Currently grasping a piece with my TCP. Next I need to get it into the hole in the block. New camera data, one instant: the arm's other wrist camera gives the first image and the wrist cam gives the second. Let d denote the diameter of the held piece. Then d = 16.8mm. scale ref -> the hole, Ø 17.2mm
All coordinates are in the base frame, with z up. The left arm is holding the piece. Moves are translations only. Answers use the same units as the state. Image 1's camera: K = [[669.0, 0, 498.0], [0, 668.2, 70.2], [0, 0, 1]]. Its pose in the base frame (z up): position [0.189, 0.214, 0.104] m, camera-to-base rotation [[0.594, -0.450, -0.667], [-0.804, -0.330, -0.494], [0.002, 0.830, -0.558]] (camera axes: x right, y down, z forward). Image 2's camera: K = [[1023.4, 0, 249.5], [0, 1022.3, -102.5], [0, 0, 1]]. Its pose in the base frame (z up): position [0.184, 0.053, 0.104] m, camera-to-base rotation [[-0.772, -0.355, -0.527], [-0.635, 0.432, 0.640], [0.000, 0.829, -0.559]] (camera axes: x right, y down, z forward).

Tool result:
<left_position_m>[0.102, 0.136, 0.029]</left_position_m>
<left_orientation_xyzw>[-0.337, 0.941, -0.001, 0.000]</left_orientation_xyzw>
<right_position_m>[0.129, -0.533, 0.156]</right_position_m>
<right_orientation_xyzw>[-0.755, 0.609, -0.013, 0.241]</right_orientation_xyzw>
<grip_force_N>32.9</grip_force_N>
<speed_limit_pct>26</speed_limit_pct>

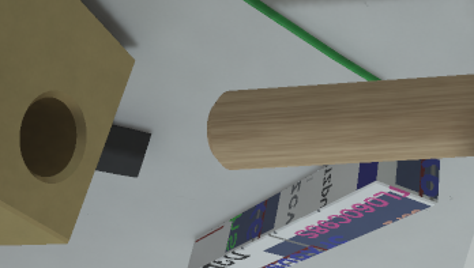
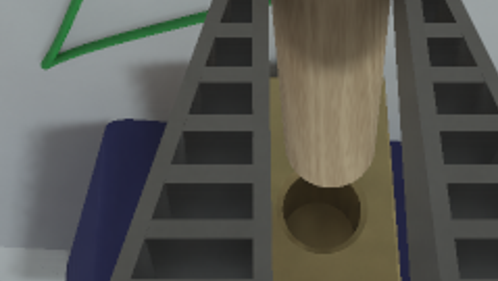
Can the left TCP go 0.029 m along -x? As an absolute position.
[0.073, 0.136, 0.029]
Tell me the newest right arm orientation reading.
[-0.755, 0.609, -0.013, 0.241]
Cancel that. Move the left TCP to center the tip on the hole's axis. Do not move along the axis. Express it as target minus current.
[0.000, 0.000, 0.000]
